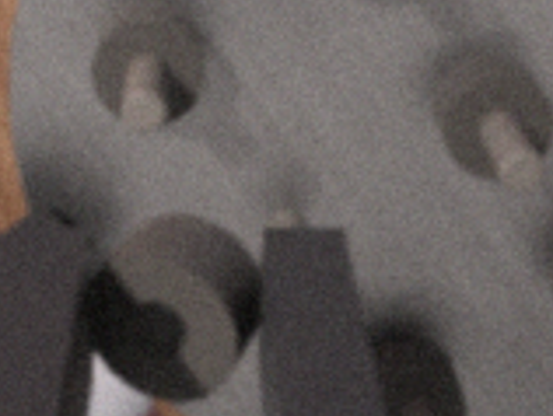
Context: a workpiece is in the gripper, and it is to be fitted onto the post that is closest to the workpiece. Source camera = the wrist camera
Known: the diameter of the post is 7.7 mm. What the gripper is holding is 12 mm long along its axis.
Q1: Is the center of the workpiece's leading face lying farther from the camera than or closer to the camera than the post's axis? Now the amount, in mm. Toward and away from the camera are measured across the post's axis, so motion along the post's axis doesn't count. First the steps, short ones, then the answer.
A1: Leading end at (192, 283), post at (144, 114)
Gap along the axis ≈ 47.3 mm
Pushed straight on, it lands at (194, 128)
Its miss has a component of 11.3 px farther from the camera
Scale that way ≈ 5.31 px/mm
Offset = 11.3 / 5.31 = 2.1 mm
So: farther, 2.1 mm
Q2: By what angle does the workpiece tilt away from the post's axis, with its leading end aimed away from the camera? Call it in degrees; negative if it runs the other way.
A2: 0
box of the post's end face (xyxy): [124, 96, 163, 131]
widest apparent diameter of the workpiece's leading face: 159 px
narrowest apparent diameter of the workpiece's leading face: 126 px
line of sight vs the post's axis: 25 degrees
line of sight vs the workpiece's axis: 38 degrees
